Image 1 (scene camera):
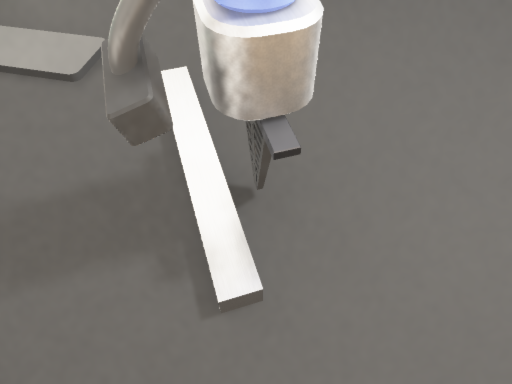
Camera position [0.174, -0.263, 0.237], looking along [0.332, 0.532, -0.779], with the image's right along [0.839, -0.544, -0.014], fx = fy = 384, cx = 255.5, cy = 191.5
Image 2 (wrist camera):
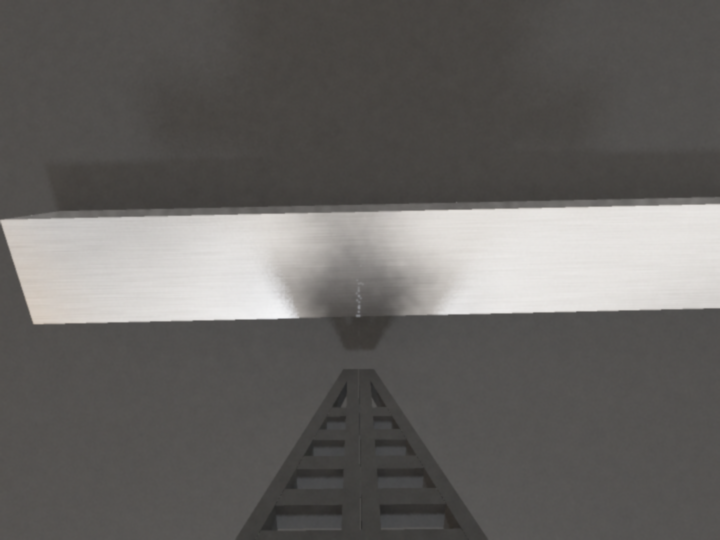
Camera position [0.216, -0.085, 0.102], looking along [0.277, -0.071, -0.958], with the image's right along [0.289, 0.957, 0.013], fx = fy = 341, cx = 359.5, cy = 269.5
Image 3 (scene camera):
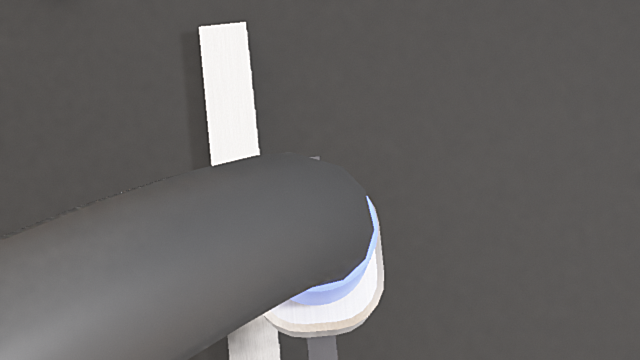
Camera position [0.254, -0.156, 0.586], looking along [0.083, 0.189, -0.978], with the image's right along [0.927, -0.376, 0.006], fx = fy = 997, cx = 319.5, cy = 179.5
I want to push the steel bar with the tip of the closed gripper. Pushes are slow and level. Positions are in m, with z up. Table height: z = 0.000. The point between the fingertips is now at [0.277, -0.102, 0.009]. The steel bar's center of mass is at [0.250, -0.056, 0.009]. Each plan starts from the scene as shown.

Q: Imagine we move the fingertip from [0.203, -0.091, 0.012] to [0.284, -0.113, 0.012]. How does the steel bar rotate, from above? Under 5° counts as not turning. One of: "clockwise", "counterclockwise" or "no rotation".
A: counterclockwise

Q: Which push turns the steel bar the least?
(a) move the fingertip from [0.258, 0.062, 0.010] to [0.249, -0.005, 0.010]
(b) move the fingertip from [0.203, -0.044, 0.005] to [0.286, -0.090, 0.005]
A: (a)

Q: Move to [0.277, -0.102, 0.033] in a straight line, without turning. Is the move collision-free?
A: Yes.
